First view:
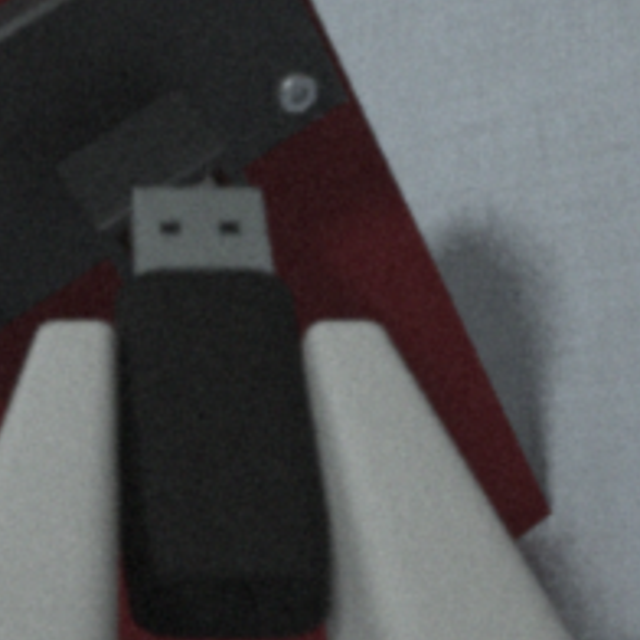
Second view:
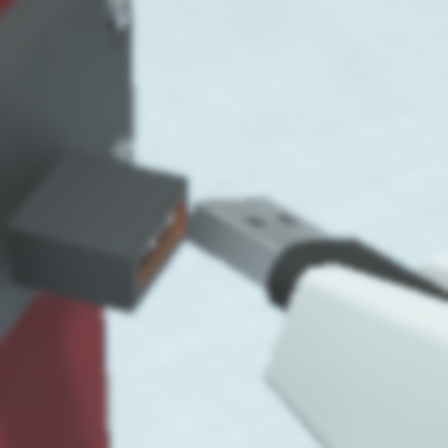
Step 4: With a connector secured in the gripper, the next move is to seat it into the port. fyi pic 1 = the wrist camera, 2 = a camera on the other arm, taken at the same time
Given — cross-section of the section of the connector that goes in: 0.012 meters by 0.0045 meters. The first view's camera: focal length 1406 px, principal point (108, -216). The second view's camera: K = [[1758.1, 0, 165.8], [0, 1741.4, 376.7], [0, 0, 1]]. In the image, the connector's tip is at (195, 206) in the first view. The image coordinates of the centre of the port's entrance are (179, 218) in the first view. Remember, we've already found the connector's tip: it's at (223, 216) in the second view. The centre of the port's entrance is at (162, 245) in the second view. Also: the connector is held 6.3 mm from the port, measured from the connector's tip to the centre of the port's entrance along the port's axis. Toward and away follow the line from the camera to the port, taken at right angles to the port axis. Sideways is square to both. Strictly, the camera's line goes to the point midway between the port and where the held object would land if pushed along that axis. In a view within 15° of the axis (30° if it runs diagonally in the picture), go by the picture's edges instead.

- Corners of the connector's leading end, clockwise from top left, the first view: (132, 186), (260, 186), (258, 225), (132, 225)
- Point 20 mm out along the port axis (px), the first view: (265, 330)
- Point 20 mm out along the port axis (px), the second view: (343, 290)
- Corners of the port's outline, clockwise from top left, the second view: (185, 195), (185, 232), (139, 296), (138, 259)
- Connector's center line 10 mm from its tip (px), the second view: (296, 259)
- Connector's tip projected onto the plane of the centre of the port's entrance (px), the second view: (167, 202)
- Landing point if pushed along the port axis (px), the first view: (171, 175)
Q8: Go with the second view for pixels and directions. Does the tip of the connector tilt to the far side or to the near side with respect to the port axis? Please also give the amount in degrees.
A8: 16° to the far side
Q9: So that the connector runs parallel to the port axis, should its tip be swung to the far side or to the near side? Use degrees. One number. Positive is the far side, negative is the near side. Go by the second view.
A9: -16
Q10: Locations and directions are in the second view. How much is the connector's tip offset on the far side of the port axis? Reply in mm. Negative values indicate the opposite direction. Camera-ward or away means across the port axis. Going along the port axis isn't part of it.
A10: -2
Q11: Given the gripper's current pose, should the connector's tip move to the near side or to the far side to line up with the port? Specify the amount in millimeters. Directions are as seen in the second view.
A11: 2 mm to the far side
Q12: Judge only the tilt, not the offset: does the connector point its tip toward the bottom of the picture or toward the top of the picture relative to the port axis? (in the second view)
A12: Up
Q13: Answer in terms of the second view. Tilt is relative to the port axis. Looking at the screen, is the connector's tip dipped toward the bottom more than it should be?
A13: No
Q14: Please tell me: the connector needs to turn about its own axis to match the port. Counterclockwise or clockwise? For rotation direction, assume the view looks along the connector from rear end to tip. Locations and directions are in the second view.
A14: Counterclockwise
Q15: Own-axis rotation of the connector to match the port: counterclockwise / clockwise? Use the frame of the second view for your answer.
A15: Counterclockwise
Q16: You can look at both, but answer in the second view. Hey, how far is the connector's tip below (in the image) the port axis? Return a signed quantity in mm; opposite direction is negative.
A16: -4
